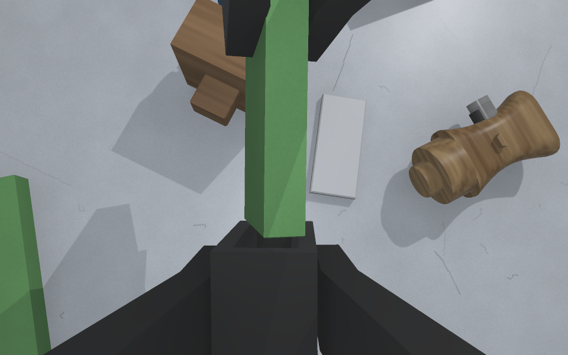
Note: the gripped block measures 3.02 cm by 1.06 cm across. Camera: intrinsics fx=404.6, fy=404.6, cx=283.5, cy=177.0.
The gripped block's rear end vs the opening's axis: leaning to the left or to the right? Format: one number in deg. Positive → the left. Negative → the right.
-1

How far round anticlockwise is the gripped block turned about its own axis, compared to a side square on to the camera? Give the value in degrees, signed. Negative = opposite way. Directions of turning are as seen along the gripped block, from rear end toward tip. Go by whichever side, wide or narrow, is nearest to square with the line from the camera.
13

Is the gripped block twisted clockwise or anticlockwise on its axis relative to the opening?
anticlockwise

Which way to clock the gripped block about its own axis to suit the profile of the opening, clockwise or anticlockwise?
clockwise

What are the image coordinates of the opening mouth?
(271, 233)

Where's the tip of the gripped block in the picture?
(271, 227)

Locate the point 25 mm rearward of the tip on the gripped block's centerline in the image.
(272, 138)

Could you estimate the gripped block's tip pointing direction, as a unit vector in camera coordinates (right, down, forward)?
[-0.01, 1.00, 0.05]

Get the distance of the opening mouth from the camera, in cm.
11.7 cm

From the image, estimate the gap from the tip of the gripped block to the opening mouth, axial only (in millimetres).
1.9

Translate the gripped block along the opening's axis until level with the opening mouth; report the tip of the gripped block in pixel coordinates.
(271, 233)

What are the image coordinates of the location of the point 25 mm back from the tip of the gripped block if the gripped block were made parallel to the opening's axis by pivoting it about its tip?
(270, 138)
